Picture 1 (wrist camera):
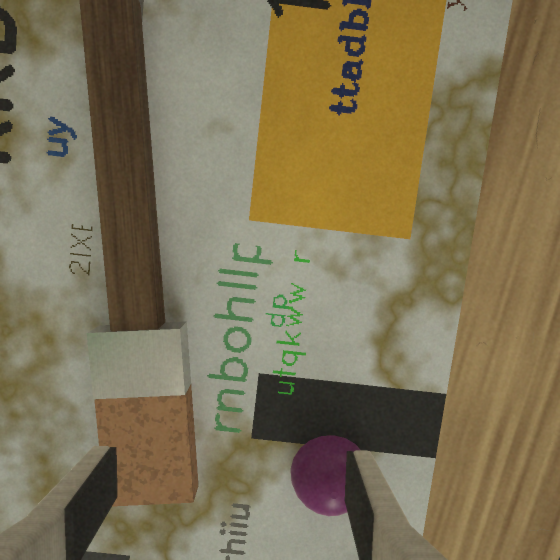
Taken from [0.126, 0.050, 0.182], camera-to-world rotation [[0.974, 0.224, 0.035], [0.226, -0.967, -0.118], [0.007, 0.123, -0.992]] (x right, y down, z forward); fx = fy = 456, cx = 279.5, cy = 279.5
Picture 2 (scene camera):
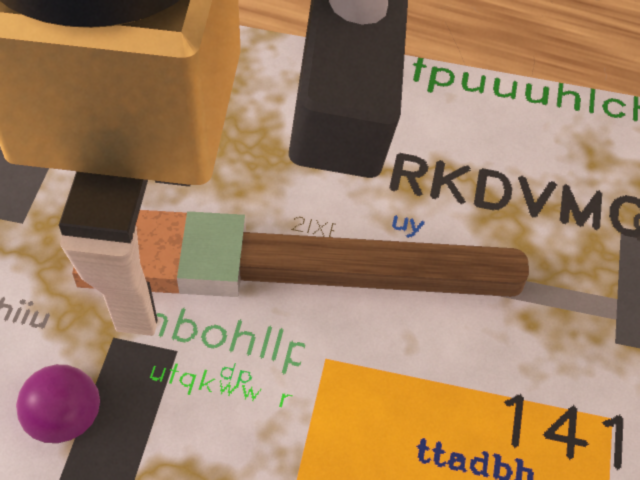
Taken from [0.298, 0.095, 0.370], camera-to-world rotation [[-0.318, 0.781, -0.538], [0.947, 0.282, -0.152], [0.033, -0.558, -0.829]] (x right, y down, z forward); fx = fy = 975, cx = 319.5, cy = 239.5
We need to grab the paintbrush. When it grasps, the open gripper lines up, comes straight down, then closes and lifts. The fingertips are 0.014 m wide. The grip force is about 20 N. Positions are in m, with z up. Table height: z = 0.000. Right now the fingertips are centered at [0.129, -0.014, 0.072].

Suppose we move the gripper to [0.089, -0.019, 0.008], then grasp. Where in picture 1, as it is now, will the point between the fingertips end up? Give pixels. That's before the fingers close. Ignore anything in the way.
[145, 376]

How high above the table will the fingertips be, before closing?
0.008 m

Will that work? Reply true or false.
true

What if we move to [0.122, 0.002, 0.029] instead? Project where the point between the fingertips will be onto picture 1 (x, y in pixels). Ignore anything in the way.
[233, 360]
